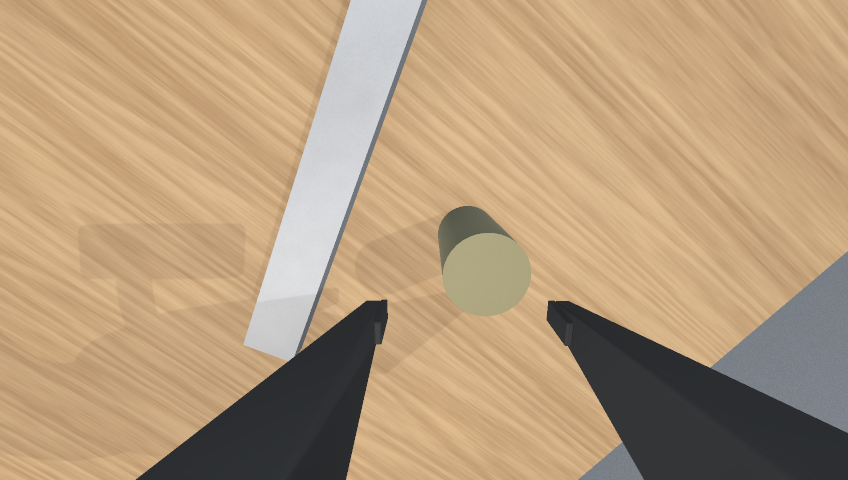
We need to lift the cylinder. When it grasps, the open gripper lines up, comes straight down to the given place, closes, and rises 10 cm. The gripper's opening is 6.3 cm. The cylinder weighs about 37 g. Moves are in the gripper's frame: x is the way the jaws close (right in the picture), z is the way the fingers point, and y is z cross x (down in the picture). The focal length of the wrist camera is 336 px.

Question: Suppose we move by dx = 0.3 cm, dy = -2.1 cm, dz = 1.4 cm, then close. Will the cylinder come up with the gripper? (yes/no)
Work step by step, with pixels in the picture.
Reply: Open fingertips: (396, 248) and (545, 248)
Their height above the table: 3.0 cm
Way in: clear.
The fingers overlap it by 3.1 cm from their tips.
Width at the pads: 2.9 cm
Once gripped, the pads press on it head-on.
Weight: about 37 g
Center of mass: (474, 250), 0.1 cm horizontally from the middle of where it's gripped
The pads can hold that.
Answer: yes

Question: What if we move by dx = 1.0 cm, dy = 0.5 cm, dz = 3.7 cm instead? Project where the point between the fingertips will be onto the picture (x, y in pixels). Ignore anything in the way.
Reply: (478, 287)

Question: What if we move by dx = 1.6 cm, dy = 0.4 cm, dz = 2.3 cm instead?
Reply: (494, 295)
